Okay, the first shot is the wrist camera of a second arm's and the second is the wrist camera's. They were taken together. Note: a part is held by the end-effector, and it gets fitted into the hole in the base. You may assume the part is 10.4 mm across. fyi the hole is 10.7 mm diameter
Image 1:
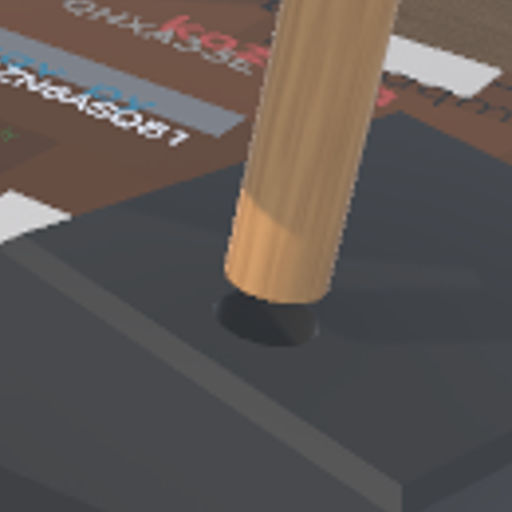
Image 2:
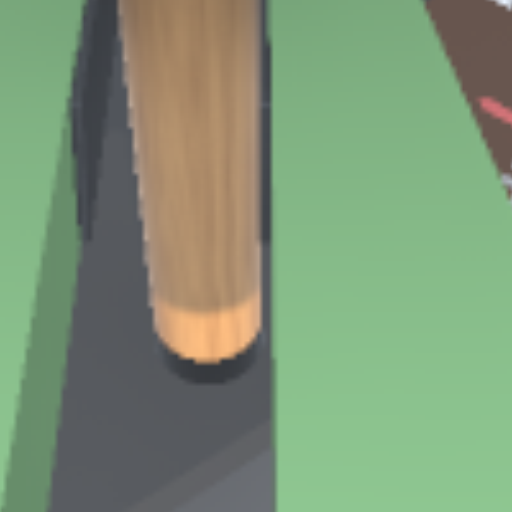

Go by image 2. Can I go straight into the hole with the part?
Yes. It's lined up and straight, so push it straight in.
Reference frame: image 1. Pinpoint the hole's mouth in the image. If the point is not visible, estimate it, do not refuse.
(266, 318)
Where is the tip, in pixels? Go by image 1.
(276, 276)
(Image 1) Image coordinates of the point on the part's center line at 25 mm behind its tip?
(329, 46)
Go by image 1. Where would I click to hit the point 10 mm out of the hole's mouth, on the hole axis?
(286, 232)
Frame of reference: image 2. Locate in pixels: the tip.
(207, 313)
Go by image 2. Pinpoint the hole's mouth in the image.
(209, 337)
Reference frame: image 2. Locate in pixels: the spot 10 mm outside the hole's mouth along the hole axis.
(206, 289)
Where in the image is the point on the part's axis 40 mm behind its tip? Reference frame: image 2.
(192, 71)
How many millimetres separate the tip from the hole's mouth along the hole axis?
5 mm
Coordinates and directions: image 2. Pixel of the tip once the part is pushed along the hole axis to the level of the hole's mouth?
(209, 337)
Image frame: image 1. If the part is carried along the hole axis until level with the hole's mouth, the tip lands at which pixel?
(267, 318)
